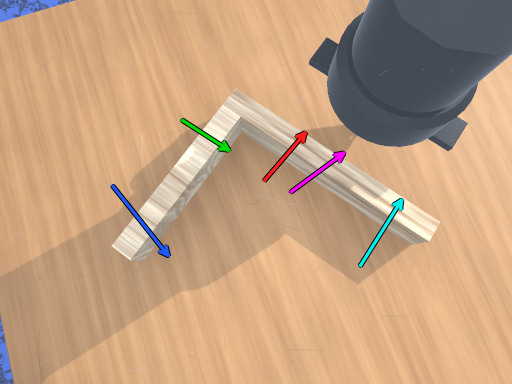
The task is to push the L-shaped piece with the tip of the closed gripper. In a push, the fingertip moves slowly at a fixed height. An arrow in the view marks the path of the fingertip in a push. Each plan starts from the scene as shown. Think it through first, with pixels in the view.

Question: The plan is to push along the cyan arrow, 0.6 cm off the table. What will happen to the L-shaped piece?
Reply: Center of mass: (264, 174)
Path: (360, 265) to (401, 200)
Looking along the push, its line passes 9.2 cm right of the center of mass.
Pushing on the right turns it counterclockwise.
Answer: It slides, and turns counterclockwise by about 15° (seen from above).

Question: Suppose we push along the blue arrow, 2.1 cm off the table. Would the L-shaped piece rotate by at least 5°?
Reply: Center of mass: (264, 174)
Path: (112, 186) to (168, 255)
Looking along the push, its line passes 8.7 cm right of the center of mass.
Pushing on the right turns it counterclockwise.
Answer: Yes.
